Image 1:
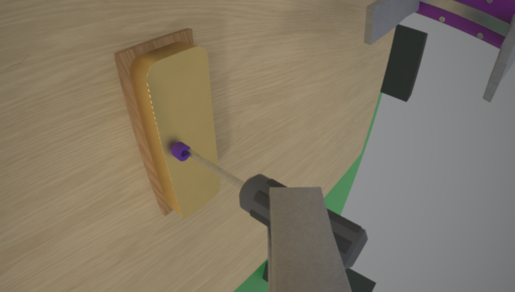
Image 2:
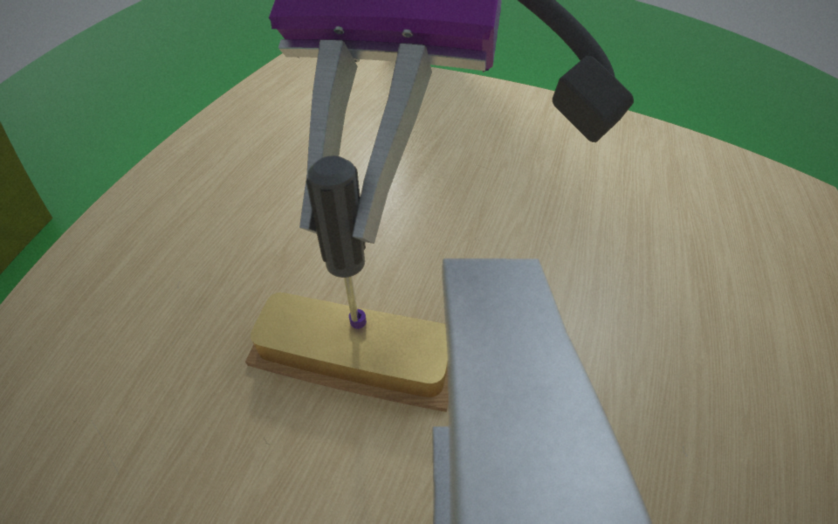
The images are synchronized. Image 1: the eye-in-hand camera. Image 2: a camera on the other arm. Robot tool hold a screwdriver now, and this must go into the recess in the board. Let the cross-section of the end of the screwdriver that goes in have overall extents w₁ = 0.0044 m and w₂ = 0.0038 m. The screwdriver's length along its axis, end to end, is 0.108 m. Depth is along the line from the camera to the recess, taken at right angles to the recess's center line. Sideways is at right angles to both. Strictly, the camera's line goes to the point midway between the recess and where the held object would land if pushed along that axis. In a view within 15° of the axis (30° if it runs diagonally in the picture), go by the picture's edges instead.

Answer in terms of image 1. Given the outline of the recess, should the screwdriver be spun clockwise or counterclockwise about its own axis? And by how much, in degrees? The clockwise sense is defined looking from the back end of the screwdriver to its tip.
Unclear from this view: probably between 25.0° clockwise and 7.0° counterclockwise. I'd look again from closer, or from another side.
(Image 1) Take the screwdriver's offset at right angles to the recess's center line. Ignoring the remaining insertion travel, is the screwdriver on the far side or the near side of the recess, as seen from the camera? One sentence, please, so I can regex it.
It is on the far side.
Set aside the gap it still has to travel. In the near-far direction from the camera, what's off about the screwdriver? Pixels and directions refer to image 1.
It's too far from the camera.
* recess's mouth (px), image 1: (184, 153)
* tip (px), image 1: (188, 151)
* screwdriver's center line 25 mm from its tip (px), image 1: (218, 170)
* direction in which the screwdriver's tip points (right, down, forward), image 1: [-0.78, -0.39, 0.49]
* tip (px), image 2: (355, 319)
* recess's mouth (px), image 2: (357, 315)
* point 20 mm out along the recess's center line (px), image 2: (353, 294)
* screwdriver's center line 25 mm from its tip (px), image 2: (350, 292)
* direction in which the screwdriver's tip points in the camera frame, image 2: [-0.01, 0.67, 0.74]
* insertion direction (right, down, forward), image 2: [-0.01, 0.67, 0.74]
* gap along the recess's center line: 0.2 mm
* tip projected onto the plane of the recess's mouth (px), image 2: (355, 319)
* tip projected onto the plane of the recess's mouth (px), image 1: (188, 151)
